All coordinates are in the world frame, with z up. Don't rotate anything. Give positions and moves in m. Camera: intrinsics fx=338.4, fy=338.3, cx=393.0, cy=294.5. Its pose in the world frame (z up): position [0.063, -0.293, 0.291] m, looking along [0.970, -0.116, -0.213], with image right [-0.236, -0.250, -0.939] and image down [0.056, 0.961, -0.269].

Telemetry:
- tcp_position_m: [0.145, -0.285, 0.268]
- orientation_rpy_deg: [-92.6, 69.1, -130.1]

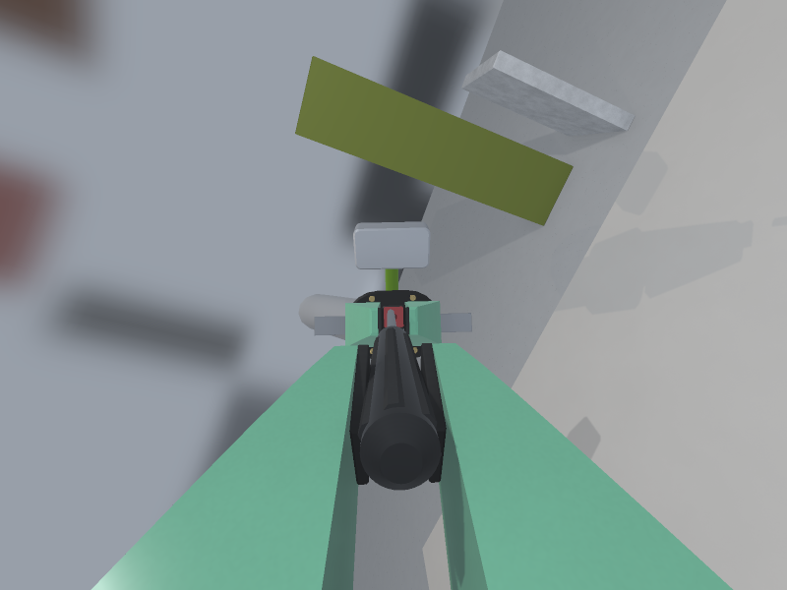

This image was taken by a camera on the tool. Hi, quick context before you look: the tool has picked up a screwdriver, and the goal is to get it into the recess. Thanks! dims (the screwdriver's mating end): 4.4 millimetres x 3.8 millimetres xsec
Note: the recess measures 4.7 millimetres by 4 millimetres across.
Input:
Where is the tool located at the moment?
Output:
[0.145, -0.285, 0.268]

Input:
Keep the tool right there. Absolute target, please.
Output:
[0.145, -0.285, 0.268]
